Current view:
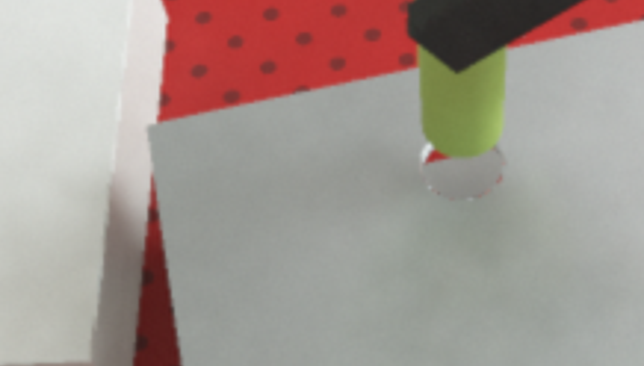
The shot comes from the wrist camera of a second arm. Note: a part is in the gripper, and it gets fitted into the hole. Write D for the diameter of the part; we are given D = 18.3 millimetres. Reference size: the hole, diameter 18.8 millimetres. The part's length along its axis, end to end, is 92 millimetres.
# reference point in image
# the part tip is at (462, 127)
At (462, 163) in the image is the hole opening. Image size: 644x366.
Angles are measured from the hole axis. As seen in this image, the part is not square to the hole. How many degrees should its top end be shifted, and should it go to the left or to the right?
4 degrees, to the left
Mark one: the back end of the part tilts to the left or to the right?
right
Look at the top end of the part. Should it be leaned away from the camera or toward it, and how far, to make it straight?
Away from the camera, 7 degrees
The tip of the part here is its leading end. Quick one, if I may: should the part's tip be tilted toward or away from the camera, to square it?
Toward
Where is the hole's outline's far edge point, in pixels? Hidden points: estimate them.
(458, 132)
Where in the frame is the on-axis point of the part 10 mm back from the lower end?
(462, 102)
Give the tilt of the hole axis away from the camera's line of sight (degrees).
38
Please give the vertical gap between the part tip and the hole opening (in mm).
12.8
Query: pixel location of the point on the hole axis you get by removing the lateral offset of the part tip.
(458, 128)
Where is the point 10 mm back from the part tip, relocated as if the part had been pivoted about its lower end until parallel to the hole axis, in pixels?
(459, 98)
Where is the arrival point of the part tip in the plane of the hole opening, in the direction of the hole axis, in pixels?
(466, 162)
